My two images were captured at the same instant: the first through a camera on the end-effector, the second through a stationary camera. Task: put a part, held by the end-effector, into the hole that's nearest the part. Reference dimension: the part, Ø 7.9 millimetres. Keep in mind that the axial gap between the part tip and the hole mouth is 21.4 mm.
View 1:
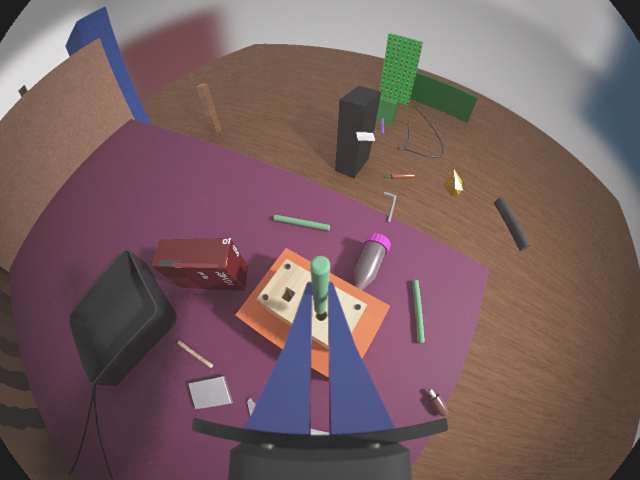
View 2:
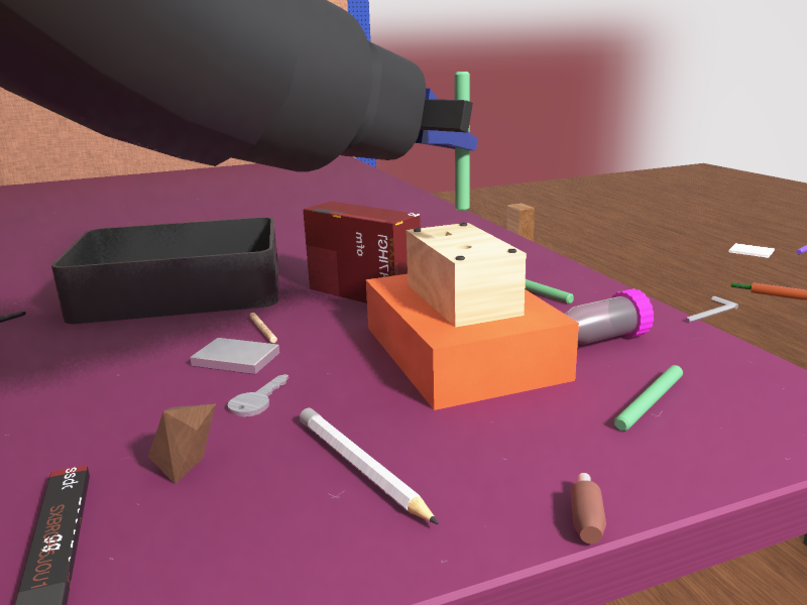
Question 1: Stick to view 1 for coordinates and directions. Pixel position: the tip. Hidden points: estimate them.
(320, 308)

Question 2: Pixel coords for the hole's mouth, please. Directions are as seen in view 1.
(320, 315)

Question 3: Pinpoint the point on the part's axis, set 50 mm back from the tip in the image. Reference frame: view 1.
(320, 284)

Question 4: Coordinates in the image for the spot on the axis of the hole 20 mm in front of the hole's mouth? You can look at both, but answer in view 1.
(321, 309)

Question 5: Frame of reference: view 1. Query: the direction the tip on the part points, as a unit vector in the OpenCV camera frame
[0.00, 0.50, 0.86]

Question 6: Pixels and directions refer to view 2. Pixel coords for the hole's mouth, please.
(463, 246)

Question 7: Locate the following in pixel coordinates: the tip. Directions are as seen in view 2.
(462, 209)

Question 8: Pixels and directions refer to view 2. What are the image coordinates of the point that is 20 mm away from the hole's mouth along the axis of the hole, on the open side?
(463, 212)

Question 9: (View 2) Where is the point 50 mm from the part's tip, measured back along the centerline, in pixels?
(462, 117)

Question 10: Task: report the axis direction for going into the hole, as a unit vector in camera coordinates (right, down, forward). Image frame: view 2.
[0.03, 0.93, 0.35]

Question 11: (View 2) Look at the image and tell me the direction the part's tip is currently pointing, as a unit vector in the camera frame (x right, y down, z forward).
[0.03, 0.93, 0.35]

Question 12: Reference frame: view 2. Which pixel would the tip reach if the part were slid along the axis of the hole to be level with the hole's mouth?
(462, 246)

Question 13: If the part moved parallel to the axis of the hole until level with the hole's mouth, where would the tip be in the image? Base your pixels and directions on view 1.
(320, 315)
